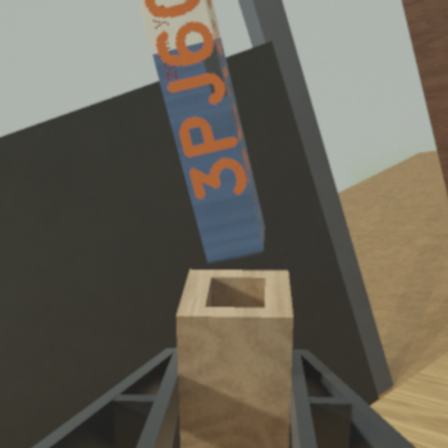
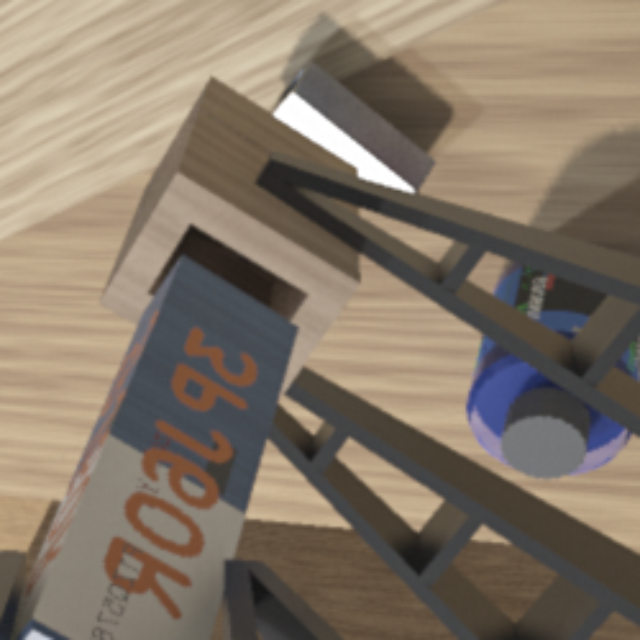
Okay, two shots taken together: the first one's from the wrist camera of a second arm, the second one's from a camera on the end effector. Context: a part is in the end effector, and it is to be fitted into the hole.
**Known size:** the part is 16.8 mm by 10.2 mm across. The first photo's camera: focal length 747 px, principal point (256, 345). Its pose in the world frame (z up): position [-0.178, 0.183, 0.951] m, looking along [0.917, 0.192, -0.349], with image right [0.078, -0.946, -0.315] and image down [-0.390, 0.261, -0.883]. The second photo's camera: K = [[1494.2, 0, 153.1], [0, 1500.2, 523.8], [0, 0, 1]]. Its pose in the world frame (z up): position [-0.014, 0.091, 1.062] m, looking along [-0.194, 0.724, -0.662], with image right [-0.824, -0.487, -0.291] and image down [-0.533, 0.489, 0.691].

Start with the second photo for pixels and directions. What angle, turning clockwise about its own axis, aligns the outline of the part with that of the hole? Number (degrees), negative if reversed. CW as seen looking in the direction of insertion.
-1
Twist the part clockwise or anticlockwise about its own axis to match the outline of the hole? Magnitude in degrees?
1° anticlockwise
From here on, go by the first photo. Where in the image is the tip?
(238, 246)
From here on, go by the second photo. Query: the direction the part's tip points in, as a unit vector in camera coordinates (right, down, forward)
[0.23, -0.65, 0.72]
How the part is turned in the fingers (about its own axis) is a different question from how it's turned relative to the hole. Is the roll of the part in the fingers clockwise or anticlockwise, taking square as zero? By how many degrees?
27° clockwise
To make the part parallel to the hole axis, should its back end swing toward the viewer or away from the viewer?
toward
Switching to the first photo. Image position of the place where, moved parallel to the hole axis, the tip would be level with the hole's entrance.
(238, 291)
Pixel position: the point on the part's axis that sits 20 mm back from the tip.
(211, 139)
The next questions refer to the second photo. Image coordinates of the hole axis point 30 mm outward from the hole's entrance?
(207, 391)
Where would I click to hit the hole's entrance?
(227, 293)
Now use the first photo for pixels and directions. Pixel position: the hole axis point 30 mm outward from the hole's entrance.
(237, 129)
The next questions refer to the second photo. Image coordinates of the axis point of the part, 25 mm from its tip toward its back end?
(177, 440)
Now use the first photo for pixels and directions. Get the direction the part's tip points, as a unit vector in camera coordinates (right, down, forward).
[0.23, 0.90, 0.38]
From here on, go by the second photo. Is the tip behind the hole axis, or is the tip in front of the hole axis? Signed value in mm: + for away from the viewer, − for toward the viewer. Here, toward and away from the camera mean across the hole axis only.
0
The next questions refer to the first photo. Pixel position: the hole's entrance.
(237, 291)
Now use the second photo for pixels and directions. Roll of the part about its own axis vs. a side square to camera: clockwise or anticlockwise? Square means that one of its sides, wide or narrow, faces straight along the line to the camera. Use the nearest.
clockwise
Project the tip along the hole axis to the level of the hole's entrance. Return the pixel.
(226, 291)
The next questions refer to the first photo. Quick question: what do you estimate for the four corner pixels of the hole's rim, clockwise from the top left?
(211, 276), (265, 277), (266, 307), (204, 307)
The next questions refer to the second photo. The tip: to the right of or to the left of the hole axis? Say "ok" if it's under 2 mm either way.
ok
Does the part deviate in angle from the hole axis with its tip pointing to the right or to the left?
right
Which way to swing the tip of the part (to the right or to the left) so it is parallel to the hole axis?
left
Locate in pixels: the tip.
(221, 316)
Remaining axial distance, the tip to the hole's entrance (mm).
9 mm
